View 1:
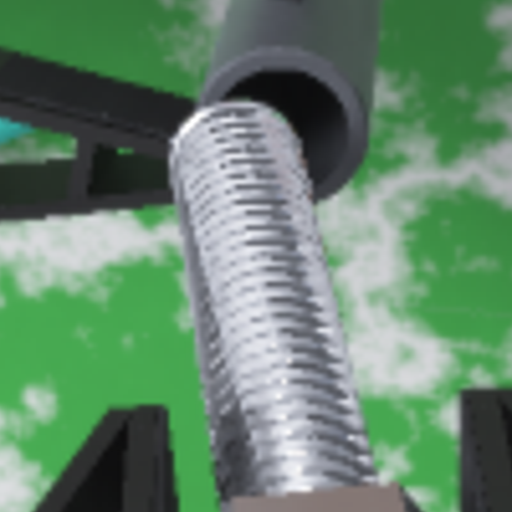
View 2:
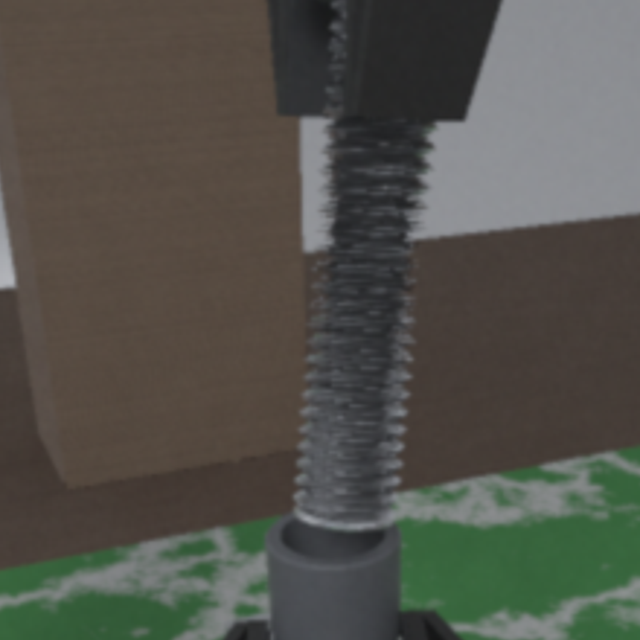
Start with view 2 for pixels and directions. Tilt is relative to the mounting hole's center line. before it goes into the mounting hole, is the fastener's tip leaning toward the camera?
yes

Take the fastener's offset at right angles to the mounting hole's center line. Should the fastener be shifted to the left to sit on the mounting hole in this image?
Yes

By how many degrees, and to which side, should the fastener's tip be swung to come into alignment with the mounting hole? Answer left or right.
7 degrees, right

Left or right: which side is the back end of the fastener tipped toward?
Right

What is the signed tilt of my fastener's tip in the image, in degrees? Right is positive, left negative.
-7°

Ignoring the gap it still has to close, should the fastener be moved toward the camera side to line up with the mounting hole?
No

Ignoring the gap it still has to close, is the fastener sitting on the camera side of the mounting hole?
Yes

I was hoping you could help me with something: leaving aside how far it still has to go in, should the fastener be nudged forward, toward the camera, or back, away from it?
back
